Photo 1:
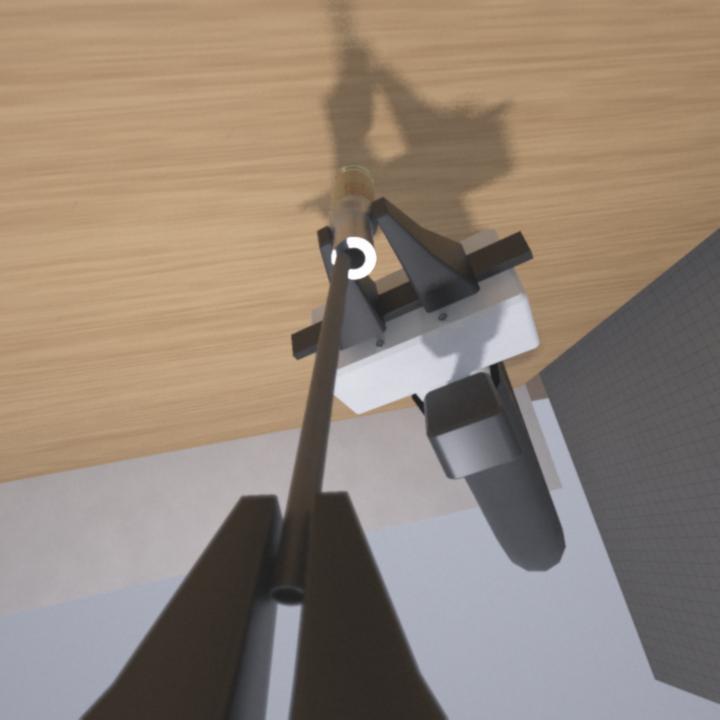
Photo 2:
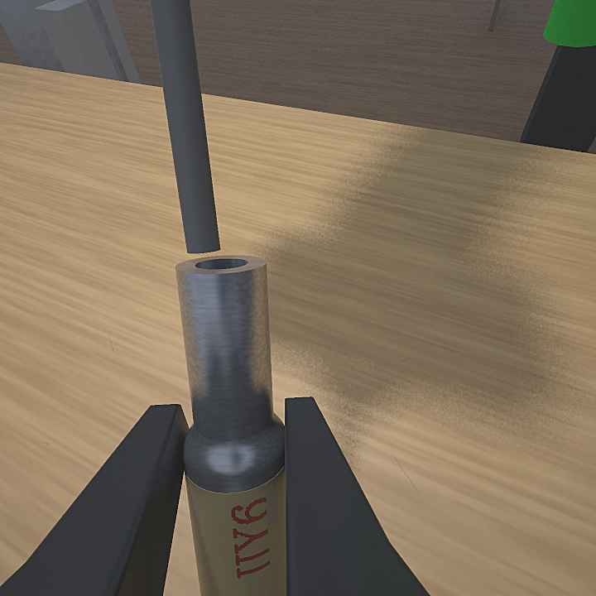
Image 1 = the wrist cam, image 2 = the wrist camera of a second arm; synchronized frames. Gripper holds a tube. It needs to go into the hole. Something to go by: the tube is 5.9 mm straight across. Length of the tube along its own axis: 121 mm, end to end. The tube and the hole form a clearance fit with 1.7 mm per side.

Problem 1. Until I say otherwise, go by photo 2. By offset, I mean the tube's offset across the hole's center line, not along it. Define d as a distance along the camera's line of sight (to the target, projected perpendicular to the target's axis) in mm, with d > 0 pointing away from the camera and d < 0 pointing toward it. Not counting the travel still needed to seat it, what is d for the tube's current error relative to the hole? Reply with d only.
2.8
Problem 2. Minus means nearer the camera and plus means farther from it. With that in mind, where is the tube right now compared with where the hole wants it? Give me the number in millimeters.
+2.8 mm
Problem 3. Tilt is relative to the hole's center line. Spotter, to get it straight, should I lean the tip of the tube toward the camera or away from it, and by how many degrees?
Away from the camera, 1.8°
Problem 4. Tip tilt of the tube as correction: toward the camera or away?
As correction, the tip should be tilted 1.8° away from the camera.
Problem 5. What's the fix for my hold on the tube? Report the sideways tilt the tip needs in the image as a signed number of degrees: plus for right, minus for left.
-2.3°
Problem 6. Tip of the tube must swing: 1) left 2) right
1
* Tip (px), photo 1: (342, 260)
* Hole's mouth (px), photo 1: (353, 258)
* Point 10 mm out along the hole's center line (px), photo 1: (353, 270)
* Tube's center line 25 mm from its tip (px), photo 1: (337, 292)
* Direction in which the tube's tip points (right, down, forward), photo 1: [0.04, -0.59, 0.81]
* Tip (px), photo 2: (204, 250)
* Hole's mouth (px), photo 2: (221, 263)
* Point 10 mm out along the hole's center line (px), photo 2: (217, 205)
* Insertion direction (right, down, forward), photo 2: [0.02, 0.96, 0.29]
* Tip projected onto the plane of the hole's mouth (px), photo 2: (205, 261)
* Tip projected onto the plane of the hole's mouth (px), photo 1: (342, 257)
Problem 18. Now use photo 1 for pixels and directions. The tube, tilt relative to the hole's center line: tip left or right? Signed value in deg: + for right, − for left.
2.9
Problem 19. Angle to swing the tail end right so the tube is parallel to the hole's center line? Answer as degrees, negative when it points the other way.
2.9
